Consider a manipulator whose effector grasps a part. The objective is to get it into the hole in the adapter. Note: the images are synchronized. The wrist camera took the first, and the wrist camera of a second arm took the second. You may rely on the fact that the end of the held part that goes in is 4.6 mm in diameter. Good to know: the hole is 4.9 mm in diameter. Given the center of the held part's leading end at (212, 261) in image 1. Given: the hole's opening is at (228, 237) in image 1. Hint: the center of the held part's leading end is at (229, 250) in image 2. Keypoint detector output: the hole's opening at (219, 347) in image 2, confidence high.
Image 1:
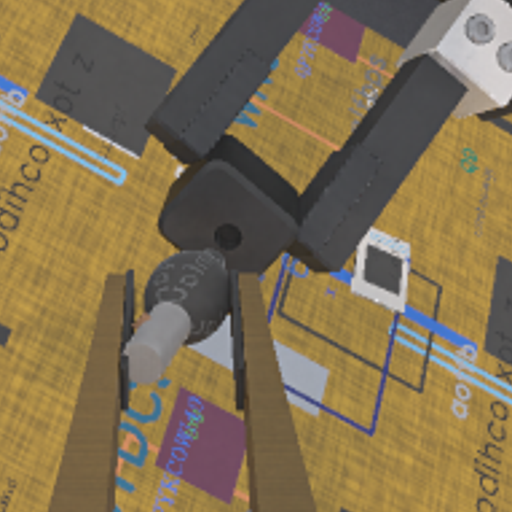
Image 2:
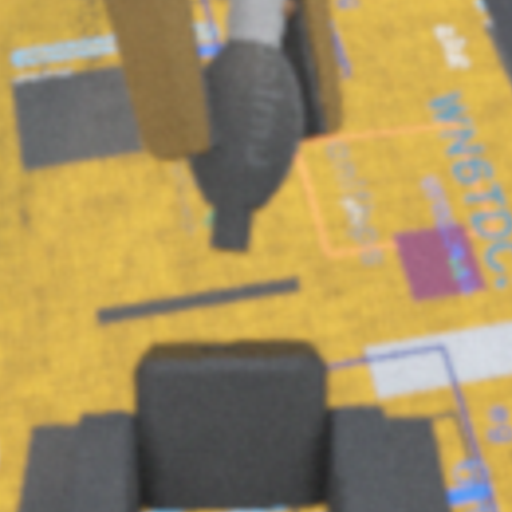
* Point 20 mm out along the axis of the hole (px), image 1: (217, 285)
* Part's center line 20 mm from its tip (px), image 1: (176, 313)
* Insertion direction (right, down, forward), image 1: [0.12, -0.18, 0.98]
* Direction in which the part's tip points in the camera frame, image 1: [0.29, -0.18, 0.94]
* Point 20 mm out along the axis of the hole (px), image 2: (215, 166)
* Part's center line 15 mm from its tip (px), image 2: (243, 119)
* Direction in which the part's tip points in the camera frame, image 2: [-0.11, 0.99, 0.05]
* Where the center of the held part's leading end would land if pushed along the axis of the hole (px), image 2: (231, 346)
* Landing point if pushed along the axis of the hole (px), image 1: (218, 237)

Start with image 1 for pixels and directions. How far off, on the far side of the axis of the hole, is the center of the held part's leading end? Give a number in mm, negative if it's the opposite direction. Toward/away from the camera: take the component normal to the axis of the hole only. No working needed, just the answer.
0

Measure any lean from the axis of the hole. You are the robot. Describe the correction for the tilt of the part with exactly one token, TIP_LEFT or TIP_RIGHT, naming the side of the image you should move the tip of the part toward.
TIP_LEFT

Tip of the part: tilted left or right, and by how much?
Right by 10°

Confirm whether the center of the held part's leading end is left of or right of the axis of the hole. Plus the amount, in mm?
2 mm left

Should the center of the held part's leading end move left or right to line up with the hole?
Right

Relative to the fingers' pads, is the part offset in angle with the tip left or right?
Right

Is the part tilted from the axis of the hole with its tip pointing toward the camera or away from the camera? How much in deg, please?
2 deg toward

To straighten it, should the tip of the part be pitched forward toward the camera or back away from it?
The tip should be pitched back away from the camera.

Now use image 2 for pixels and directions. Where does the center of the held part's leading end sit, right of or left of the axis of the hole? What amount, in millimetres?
1 mm right
